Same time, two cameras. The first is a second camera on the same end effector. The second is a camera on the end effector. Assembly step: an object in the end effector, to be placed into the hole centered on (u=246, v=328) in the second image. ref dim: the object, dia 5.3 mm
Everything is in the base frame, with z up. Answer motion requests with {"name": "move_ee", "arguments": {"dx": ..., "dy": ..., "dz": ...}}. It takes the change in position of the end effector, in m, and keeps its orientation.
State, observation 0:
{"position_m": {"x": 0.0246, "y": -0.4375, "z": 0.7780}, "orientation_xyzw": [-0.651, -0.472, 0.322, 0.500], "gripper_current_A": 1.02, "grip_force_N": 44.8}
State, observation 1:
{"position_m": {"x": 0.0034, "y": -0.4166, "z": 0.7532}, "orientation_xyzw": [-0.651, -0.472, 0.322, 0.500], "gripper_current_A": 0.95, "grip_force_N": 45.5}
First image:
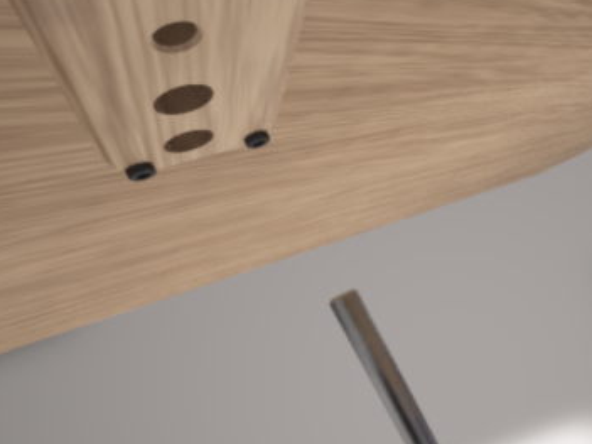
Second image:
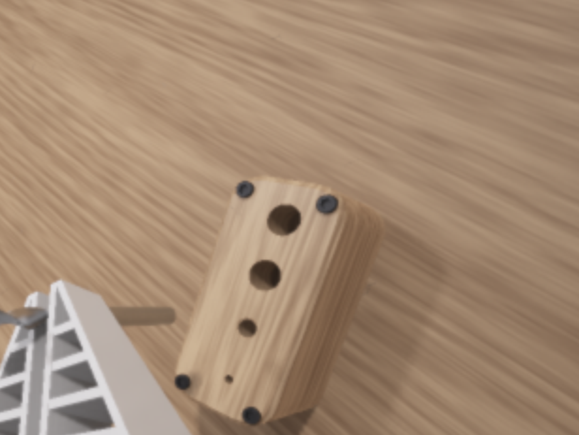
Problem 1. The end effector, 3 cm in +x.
{"name": "move_ee", "arguments": {"dx": 0.0300, "dy": 0.0000, "dz": 0.0000}}
